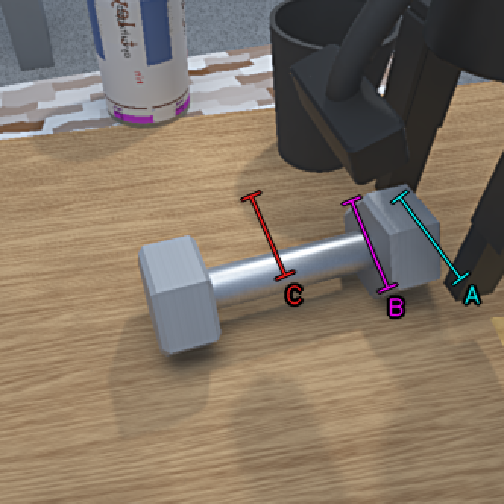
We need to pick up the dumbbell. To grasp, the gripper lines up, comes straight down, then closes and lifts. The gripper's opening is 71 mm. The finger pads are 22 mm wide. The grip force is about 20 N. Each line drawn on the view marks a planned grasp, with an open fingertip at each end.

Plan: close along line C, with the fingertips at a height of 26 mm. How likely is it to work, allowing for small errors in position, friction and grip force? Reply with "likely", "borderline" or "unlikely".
unlikely
